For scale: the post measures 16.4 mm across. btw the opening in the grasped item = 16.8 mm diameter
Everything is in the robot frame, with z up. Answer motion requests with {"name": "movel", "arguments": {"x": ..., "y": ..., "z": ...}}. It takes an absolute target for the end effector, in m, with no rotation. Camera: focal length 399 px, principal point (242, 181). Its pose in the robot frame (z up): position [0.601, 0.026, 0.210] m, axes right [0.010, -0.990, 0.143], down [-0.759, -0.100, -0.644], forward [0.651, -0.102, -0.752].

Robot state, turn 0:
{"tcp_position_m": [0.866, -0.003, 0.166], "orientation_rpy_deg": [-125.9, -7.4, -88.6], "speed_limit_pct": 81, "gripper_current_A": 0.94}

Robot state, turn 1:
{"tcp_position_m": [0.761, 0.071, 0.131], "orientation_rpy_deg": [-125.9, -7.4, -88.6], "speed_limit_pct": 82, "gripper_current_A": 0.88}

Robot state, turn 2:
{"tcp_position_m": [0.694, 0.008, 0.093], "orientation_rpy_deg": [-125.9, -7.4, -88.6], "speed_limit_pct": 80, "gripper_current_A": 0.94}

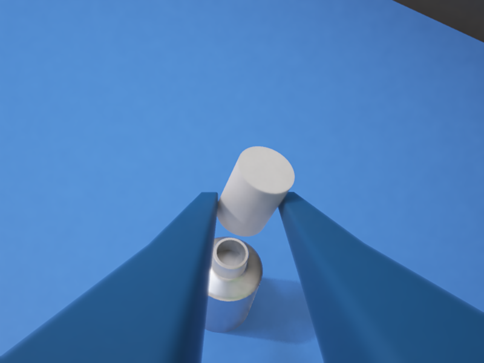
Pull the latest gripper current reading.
0.94 A

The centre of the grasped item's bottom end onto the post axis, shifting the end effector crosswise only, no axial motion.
{"name": "movel", "arguments": {"x": 0.697, "y": 0.008, "z": 0.093}}

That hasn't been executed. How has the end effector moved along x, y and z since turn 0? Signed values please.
[-0.172, 0.011, -0.073]

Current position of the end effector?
[0.694, 0.008, 0.093]
